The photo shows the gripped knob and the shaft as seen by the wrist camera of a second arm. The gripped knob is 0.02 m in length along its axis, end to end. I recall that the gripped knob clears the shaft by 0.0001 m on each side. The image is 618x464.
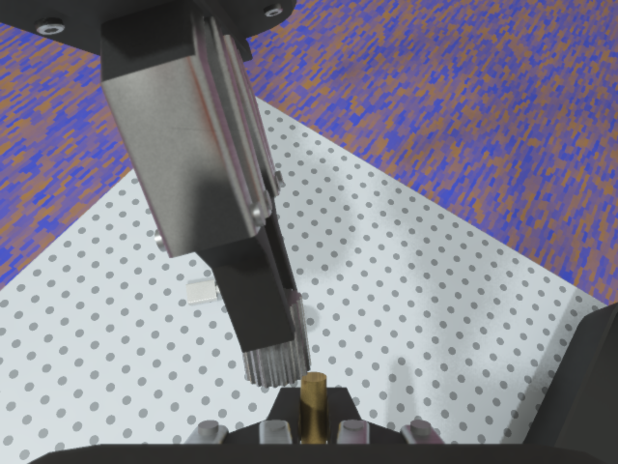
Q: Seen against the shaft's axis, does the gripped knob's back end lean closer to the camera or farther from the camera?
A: closer

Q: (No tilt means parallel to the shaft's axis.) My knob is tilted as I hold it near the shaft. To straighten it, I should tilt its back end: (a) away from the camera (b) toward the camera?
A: a

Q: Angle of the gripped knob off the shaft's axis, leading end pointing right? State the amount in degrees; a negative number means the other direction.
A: 7

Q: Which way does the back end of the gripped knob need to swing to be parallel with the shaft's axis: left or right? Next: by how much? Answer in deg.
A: 7° right

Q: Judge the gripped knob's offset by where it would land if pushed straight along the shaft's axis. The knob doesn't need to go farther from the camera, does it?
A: Yes, it does.

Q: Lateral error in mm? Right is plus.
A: -9.8 mm

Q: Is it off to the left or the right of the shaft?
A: left

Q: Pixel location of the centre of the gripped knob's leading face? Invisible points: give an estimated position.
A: (278, 369)

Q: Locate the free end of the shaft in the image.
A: (313, 376)

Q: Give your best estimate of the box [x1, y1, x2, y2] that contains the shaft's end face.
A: [300, 371, 326, 381]

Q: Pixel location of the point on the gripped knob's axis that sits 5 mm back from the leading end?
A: (276, 352)

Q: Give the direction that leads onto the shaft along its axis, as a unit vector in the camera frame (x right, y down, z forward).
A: [0.00, 1.00, 0.05]

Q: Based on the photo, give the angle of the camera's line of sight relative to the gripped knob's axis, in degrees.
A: 61

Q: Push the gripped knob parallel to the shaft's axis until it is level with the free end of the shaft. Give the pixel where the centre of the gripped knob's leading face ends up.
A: (278, 380)

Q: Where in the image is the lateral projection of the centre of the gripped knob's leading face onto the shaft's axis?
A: (313, 366)
